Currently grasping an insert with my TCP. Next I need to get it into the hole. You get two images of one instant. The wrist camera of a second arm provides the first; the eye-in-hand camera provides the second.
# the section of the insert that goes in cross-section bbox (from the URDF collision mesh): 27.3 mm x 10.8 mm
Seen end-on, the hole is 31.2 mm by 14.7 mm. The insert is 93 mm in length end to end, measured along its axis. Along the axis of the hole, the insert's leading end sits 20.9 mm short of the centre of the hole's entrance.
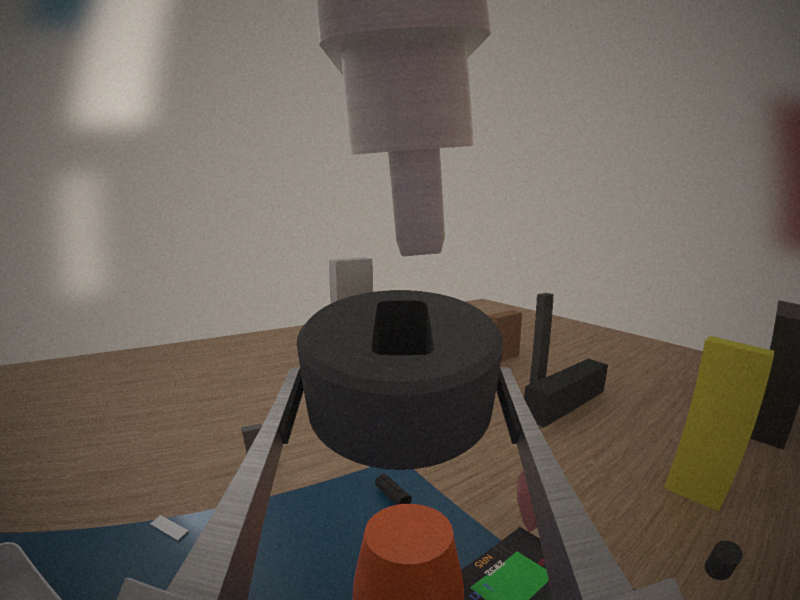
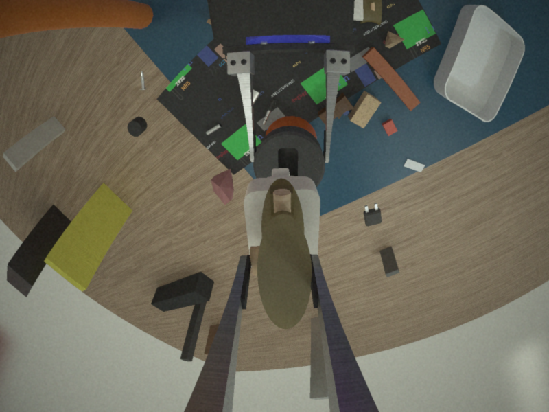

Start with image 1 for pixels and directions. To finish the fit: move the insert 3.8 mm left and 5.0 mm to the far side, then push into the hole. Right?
No. That move goes the wrong way. Swing the insert's tail end 4.7° right, pivoting on its tip. Shift the insert 3.8 mm left and 5.0 mm to the near side. Then guide it straight in.

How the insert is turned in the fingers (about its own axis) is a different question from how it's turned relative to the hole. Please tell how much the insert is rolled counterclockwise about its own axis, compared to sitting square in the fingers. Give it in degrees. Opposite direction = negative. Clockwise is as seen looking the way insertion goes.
+1.4

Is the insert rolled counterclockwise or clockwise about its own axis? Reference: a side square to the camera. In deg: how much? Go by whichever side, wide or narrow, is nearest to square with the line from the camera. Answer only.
2.7° counterclockwise

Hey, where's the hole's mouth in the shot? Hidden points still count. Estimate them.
x=402, y=324

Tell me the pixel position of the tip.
x=418, y=241

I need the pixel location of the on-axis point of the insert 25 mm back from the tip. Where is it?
x=410, y=142

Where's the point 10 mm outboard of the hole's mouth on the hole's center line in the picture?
x=402, y=288

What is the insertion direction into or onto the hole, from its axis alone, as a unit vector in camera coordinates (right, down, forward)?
[0.00, 0.92, 0.39]

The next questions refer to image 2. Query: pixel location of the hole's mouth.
x=288, y=168

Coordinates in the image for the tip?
x=280, y=185

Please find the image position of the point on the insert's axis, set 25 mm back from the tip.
x=281, y=201

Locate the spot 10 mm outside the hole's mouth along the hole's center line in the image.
x=287, y=173

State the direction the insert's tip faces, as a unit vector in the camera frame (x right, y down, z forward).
[0.01, -0.45, 0.89]

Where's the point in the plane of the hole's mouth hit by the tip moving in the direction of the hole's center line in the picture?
x=282, y=174

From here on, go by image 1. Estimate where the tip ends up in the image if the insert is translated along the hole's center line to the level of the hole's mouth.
x=416, y=316
